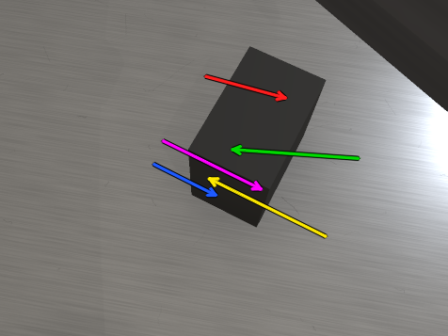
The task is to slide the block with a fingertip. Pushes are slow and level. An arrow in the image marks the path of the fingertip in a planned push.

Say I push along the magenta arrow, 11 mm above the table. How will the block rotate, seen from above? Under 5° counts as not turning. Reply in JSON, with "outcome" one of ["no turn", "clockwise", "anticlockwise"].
{"outcome": "anticlockwise"}
